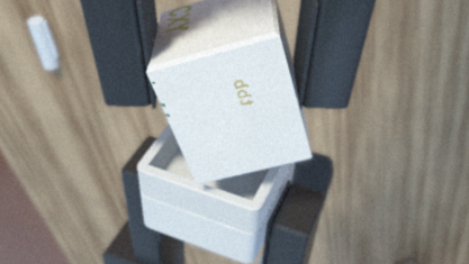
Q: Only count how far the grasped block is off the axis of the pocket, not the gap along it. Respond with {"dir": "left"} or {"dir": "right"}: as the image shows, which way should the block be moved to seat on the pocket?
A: {"dir": "left"}
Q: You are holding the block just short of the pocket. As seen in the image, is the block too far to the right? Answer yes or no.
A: Yes
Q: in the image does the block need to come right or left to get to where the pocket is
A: left
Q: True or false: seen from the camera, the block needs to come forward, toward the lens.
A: False
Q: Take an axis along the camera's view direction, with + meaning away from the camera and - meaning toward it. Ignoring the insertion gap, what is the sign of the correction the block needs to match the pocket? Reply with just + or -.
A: +
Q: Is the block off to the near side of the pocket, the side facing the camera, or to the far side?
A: near
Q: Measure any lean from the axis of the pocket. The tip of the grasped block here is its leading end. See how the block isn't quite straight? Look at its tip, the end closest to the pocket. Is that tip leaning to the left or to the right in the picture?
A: Right
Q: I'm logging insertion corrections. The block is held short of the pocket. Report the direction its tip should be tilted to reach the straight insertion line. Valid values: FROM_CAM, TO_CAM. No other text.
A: FROM_CAM
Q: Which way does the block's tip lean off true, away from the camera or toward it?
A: Toward
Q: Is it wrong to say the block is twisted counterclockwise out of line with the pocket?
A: No
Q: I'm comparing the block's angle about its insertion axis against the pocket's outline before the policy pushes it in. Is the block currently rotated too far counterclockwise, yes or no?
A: Yes.
